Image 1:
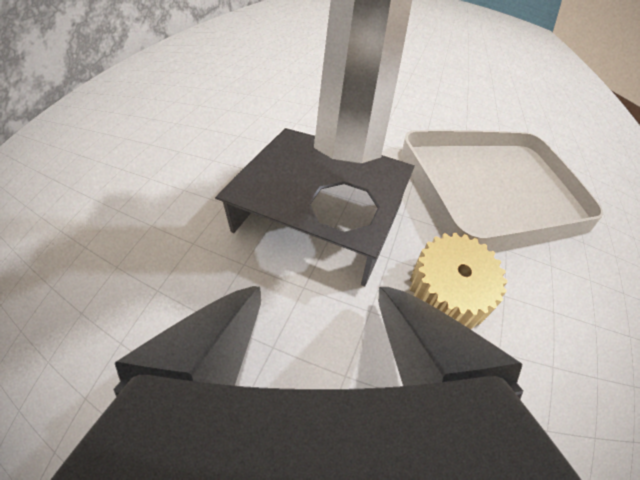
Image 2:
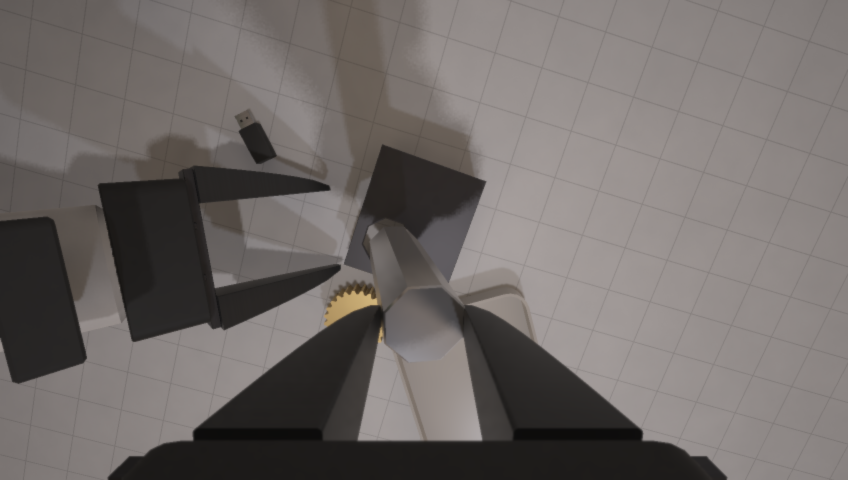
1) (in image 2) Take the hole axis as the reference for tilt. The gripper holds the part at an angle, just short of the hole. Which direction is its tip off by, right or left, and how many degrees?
Left, 10 degrees

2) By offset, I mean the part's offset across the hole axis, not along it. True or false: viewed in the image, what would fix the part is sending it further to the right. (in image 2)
False

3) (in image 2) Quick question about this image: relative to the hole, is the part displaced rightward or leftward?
It's displaced rightward.

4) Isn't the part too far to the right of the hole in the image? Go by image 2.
Yes

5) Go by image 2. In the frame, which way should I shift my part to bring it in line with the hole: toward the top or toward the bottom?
bottom

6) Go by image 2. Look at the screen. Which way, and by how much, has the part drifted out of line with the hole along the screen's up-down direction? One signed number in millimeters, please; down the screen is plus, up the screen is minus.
-1.2 mm

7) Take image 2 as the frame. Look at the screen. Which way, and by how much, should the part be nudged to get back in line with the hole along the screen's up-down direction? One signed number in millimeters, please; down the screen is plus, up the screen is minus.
+1.2 mm

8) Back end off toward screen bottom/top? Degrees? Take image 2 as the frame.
Toward screen bottom, 3°

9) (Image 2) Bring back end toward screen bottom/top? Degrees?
Toward screen top, 3°
